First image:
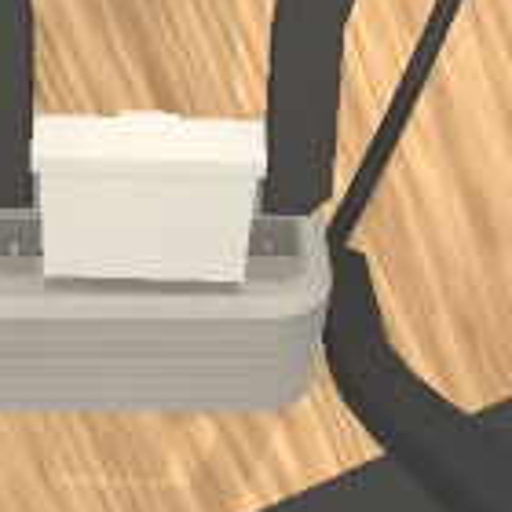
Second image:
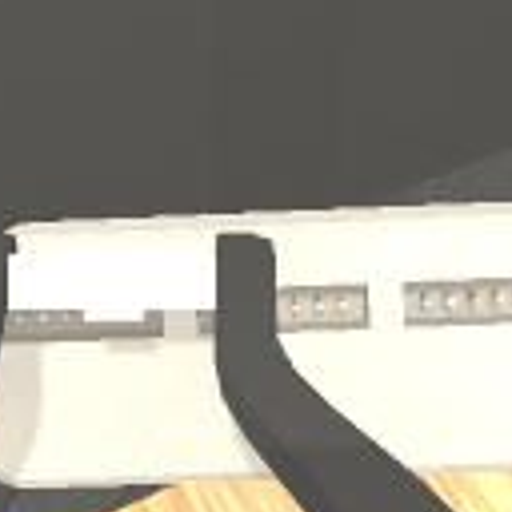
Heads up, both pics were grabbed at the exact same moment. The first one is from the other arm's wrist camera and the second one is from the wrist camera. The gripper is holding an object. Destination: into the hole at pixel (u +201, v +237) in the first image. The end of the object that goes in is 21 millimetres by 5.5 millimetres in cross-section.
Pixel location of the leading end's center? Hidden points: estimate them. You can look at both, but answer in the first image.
[144, 261]

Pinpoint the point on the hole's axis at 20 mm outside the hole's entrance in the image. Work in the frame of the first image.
[212, 96]

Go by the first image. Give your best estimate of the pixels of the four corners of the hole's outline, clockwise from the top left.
[106, 219], [294, 219], [299, 256], [106, 256]

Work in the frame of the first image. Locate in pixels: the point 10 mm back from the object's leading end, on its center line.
[146, 195]

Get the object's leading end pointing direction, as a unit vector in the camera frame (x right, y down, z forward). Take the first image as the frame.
[0.00, 0.65, 0.76]

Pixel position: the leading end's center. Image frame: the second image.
[126, 266]

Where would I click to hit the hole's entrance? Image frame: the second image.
[77, 318]

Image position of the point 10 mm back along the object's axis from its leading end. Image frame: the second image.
[118, 275]

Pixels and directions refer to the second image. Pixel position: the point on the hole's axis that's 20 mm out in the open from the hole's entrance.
[56, 348]

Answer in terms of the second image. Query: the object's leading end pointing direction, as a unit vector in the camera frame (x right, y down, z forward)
[0.04, -0.11, 0.99]

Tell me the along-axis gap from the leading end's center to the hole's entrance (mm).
3.0

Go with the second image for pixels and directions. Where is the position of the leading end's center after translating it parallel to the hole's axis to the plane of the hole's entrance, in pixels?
[128, 263]

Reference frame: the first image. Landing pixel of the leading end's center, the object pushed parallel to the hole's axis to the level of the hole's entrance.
[143, 280]

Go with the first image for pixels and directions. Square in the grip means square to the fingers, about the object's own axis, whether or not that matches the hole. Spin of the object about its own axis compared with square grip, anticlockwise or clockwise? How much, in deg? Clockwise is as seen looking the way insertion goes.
0 deg

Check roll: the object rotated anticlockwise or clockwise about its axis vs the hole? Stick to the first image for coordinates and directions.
clockwise

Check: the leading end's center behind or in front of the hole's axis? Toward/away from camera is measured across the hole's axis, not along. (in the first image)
in front

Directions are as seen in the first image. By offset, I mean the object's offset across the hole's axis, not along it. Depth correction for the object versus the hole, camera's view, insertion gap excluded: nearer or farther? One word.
farther

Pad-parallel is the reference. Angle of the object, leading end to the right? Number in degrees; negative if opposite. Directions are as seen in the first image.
0

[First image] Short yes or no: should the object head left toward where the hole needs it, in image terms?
No

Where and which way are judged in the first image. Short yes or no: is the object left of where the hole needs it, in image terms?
Yes

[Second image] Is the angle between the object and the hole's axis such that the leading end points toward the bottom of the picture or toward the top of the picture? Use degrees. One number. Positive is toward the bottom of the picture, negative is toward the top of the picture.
2

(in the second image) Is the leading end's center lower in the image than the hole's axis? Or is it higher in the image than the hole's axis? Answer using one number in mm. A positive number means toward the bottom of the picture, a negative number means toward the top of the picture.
-7.0

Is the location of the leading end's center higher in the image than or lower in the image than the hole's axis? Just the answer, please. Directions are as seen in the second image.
higher
